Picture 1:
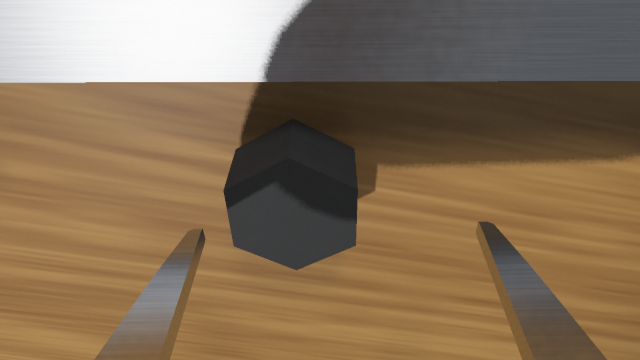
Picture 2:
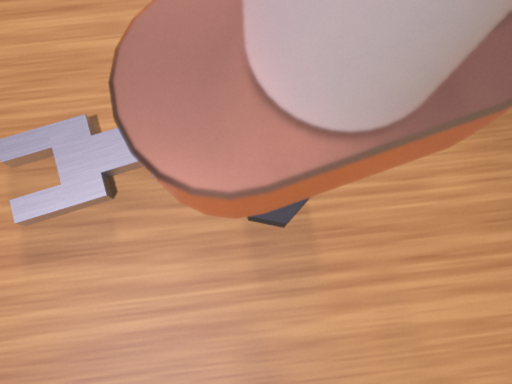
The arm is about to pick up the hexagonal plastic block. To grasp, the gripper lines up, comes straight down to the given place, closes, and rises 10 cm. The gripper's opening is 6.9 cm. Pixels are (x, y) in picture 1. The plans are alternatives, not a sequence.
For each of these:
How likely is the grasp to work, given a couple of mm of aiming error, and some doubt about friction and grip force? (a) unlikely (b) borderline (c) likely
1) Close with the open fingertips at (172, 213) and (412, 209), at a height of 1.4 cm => c
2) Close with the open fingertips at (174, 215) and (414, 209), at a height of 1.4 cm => c
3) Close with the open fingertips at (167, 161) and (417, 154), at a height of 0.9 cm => b
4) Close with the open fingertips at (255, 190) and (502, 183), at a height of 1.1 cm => a
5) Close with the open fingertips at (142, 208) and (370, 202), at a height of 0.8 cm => c
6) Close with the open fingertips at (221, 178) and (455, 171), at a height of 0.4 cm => c
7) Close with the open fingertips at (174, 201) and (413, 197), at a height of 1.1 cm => c
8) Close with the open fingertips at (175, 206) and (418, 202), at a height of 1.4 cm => c
